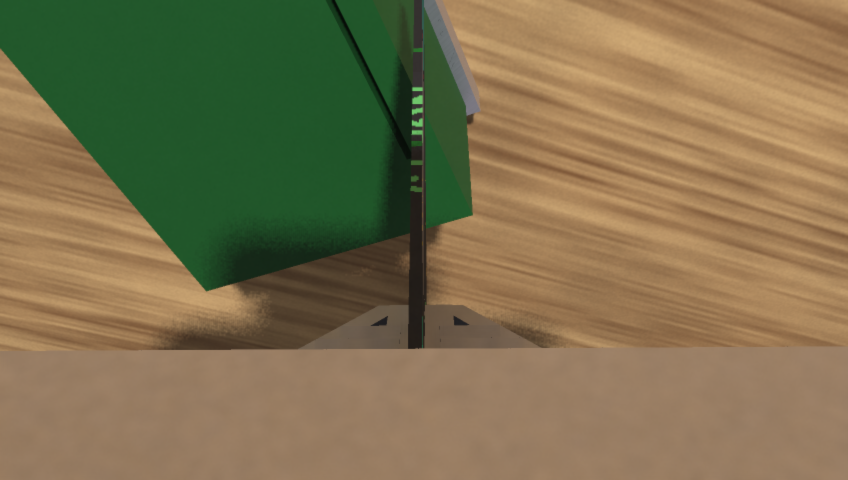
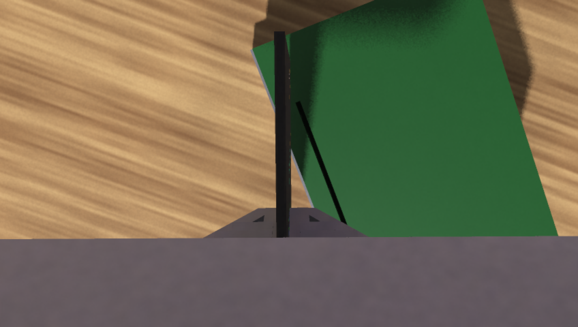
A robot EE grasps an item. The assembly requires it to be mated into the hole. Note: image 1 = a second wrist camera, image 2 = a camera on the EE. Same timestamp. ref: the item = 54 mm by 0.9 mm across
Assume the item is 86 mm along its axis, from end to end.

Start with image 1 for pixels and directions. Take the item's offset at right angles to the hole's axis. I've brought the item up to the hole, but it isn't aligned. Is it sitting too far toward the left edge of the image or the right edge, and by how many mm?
The right edge, 12.7 mm
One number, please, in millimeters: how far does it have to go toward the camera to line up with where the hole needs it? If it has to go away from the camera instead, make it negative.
+6.8 mm
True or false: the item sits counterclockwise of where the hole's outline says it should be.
False.
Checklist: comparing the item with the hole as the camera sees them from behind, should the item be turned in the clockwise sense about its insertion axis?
No
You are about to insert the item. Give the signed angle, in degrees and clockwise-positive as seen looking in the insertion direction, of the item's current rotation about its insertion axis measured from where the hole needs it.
+21°
